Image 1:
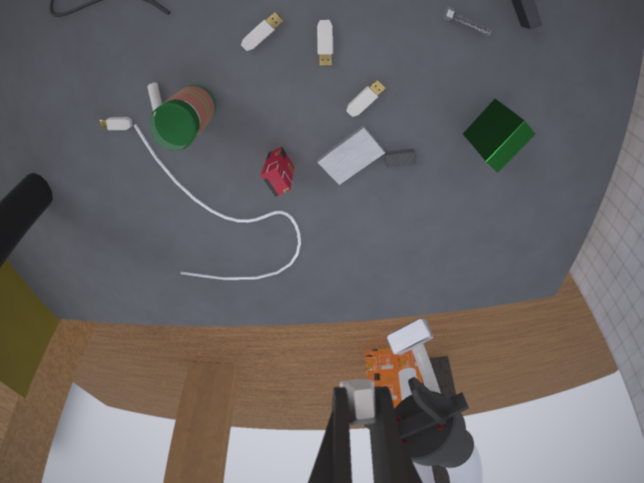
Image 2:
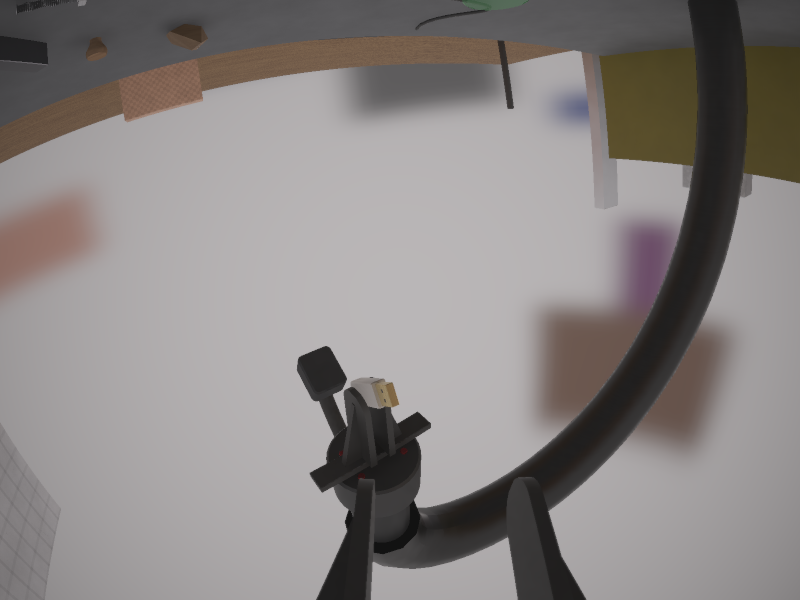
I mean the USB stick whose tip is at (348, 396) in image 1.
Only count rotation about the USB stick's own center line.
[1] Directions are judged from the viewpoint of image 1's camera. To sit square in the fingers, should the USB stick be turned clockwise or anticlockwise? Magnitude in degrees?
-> Clockwise, 6.1°

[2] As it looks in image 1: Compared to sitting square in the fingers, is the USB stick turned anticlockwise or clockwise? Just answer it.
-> Anticlockwise
